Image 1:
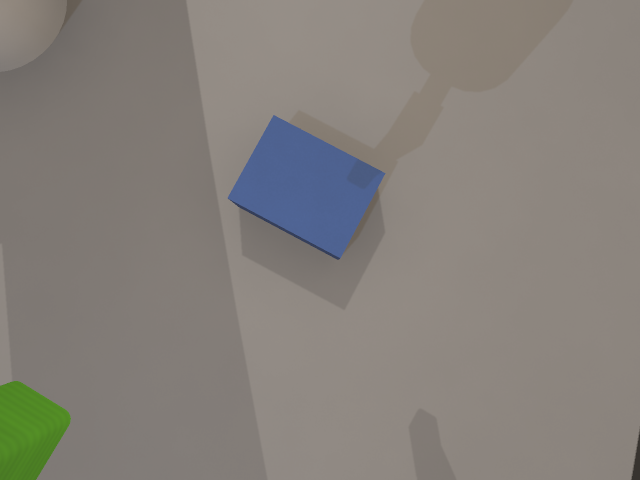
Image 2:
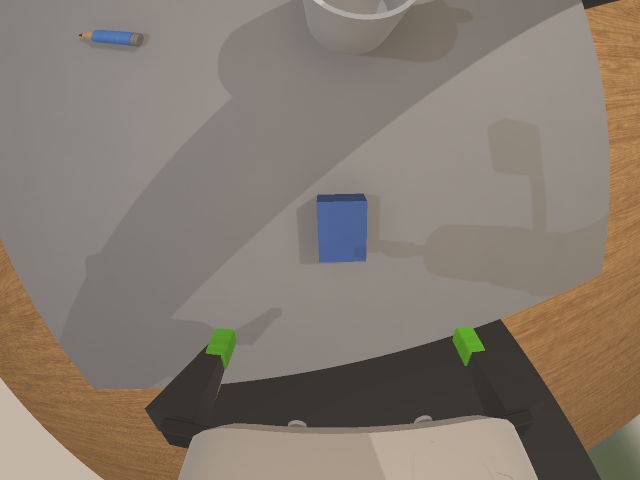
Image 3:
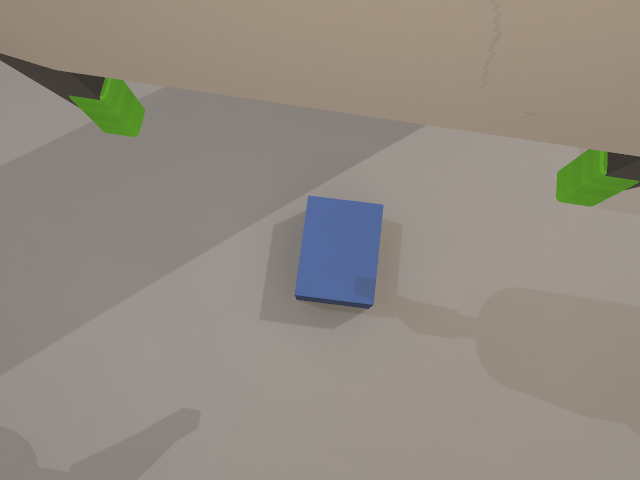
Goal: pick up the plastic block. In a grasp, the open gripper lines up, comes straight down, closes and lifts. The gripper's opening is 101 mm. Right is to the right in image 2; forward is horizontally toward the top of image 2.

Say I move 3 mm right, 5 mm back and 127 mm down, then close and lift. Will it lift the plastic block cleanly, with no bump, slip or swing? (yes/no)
yes

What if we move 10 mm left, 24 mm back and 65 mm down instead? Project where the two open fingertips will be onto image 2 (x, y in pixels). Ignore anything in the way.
[250, 300] and [400, 301]

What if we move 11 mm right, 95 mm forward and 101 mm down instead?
[281, 115] and [431, 119]

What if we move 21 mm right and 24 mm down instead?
[286, 308] and [472, 304]

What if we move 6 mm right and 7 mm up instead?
[246, 346] and [470, 342]

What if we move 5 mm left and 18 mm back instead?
[231, 362] and [434, 362]

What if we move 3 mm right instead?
[241, 335] and [458, 333]

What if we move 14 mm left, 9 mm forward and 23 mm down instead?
[219, 292] and [417, 294]
